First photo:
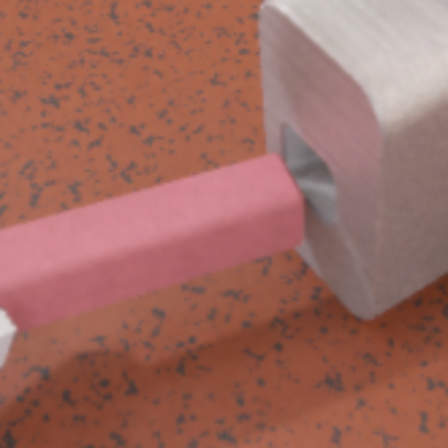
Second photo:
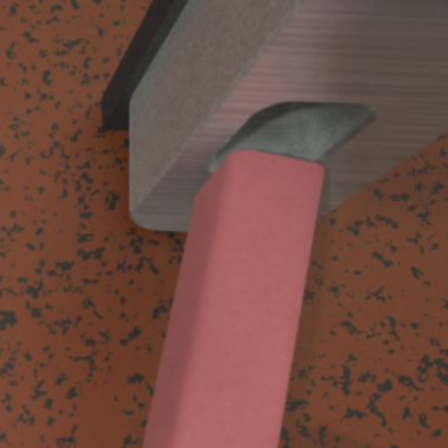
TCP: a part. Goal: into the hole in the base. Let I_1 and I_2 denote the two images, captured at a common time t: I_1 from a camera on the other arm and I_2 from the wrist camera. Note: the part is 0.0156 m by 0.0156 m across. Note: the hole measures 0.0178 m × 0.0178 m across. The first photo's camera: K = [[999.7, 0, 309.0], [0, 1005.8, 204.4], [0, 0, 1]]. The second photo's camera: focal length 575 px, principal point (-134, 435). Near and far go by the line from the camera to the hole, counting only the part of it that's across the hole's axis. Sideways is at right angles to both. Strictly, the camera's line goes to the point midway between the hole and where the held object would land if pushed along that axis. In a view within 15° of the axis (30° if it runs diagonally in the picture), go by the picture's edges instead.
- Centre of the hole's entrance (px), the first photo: (307, 175)
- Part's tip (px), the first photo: (292, 197)
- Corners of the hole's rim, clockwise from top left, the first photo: (281, 119), (333, 172), (332, 230), (284, 177)
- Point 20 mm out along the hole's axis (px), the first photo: (224, 220)
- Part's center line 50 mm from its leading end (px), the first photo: (55, 268)
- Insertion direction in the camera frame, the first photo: [0.82, -0.45, 0.36]
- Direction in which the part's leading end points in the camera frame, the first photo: [0.92, -0.27, 0.27]
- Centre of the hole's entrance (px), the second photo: (285, 143)
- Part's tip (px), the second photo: (256, 180)
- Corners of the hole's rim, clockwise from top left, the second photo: (267, 103), (383, 108), (300, 176), (203, 172)
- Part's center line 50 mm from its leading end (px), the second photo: (206, 440)
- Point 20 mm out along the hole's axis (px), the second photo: (290, 253)
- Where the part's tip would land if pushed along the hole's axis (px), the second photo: (255, 164)
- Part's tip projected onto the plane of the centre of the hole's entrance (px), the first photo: (304, 191)
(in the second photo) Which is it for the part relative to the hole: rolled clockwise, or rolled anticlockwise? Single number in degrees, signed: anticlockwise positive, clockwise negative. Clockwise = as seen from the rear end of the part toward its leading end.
3
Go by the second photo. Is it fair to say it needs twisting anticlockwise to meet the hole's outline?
No
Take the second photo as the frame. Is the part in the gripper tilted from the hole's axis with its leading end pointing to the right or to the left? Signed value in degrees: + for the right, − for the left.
9
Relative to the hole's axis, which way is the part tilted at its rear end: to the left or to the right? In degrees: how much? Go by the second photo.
Left, 9°
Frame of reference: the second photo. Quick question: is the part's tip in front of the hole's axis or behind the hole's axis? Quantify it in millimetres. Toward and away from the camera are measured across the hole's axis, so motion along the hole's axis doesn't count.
Behind, 4.3 mm
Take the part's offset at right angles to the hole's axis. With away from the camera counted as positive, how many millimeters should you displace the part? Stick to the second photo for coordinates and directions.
-4.3 mm
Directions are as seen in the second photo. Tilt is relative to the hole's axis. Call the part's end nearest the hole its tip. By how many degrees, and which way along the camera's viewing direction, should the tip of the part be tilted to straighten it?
9° toward the camera
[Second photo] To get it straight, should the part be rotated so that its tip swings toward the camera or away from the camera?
Toward the camera
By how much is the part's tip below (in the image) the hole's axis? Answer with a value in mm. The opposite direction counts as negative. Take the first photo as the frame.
2.6
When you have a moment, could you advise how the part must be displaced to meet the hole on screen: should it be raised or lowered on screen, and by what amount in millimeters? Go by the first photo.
Raised, 2.6 mm
